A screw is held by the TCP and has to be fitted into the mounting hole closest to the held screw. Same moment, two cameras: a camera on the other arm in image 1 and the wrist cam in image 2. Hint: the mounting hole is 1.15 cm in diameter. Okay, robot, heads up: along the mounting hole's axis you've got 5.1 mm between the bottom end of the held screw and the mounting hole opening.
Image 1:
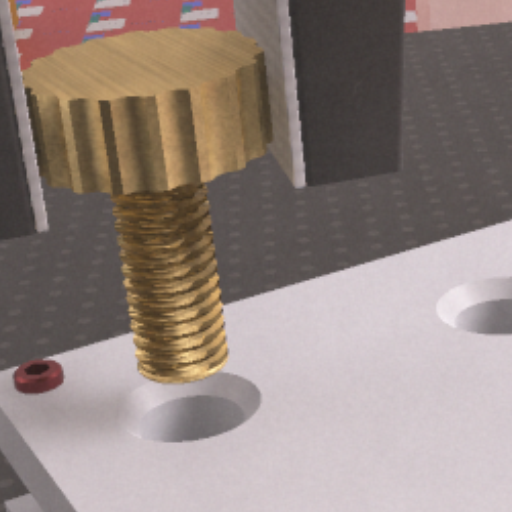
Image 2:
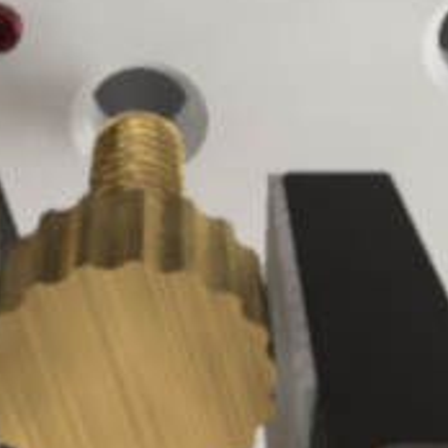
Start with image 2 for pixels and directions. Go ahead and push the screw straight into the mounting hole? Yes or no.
Yes. It's lined up and straight, so slide it straight in.
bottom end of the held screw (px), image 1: (183, 363)
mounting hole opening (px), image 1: (188, 405)
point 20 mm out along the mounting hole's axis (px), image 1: (164, 232)
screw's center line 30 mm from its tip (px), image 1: (144, 89)
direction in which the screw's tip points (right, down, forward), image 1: [0.11, 0.91, 0.41]
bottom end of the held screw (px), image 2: (138, 148)
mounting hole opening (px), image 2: (139, 121)
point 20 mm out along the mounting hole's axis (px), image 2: (134, 237)
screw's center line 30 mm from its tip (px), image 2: (129, 359)
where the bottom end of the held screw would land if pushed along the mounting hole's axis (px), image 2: (139, 123)
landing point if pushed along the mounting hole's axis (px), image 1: (189, 405)

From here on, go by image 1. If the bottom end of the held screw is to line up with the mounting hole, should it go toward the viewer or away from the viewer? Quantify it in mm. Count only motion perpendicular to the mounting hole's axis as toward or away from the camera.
0 mm
